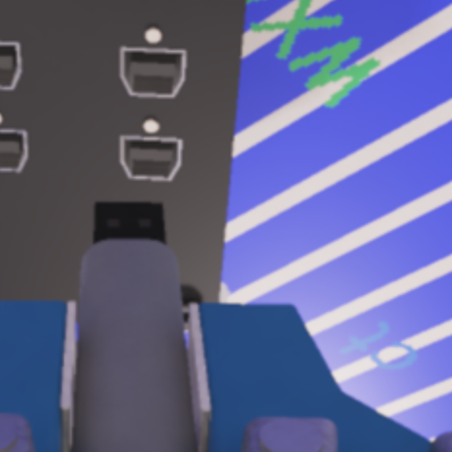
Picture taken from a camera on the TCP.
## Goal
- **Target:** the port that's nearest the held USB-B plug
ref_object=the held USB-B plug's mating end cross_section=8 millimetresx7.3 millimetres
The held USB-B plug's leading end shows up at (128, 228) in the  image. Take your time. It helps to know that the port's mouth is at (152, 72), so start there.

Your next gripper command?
Swing the held USB-B plug's rear end 4 degrees left and 18 degrees to the far side, pivoting on its tip. Shift the held USB-B plug 0.9 mm right and 1.7 mm to the far side. Then push it straight in.
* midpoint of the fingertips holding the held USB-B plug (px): (131, 375)
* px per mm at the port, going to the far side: 5.7
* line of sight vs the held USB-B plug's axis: 27 degrees
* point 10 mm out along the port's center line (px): (147, 117)
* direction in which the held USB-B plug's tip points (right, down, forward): [0.03, -0.43, 0.90]
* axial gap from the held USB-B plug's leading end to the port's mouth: 32.9 mm
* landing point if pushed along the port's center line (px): (147, 62)
